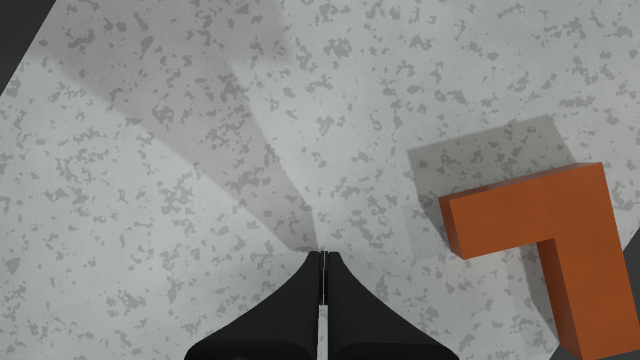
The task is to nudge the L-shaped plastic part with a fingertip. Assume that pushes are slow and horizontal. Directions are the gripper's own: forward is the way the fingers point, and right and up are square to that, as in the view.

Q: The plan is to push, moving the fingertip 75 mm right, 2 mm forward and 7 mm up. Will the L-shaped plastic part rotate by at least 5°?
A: No
